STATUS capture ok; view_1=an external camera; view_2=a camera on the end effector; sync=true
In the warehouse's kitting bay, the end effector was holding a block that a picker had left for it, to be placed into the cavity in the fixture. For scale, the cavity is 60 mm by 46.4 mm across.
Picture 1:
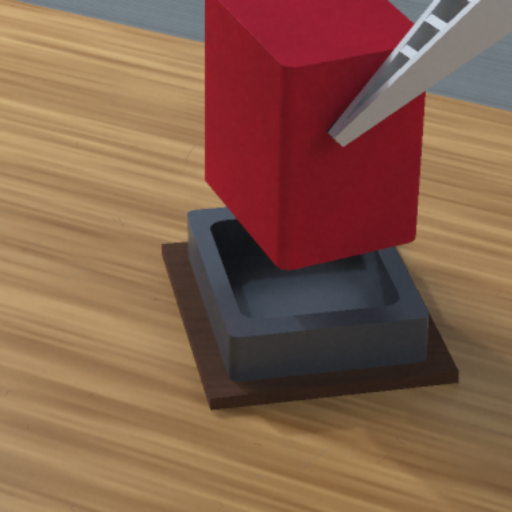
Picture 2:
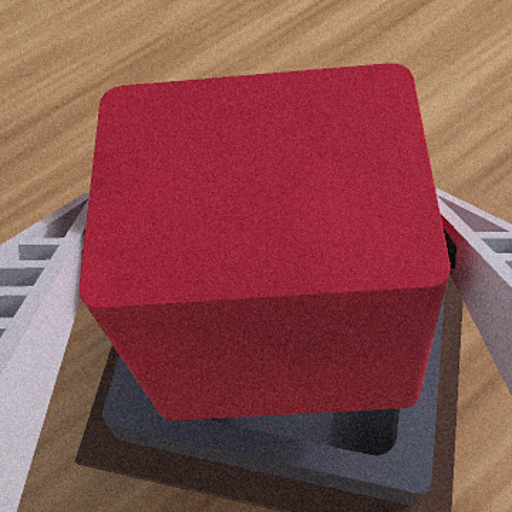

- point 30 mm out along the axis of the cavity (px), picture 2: (282, 286)
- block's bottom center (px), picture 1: (308, 207)
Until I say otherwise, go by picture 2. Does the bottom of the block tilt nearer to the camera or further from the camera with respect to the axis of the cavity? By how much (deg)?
0 degrees
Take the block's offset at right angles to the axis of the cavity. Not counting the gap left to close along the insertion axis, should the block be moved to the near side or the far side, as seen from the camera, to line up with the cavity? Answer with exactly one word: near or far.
far
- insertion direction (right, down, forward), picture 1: [-0.01, 0.84, 0.54]
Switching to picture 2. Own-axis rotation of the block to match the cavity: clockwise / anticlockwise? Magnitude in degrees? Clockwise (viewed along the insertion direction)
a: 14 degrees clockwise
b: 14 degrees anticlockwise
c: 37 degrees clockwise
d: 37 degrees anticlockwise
a
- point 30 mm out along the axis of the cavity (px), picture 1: (302, 169)
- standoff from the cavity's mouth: 17.4 mm
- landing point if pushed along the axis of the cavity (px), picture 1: (308, 260)
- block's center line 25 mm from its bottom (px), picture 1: (310, 131)
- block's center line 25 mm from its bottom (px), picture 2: (274, 270)
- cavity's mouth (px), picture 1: (302, 261)
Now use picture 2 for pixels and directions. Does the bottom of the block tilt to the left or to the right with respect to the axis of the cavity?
right
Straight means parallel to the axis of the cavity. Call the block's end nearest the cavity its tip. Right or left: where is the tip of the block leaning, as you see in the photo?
right
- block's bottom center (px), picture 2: (282, 316)
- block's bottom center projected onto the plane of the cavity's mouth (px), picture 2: (282, 343)
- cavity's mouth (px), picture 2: (282, 336)
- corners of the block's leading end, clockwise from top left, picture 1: (200, 176), (333, 148), (420, 240), (281, 272)
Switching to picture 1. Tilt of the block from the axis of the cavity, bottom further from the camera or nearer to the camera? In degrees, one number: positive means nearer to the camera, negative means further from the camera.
-3
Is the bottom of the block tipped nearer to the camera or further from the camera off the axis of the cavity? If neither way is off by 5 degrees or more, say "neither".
neither
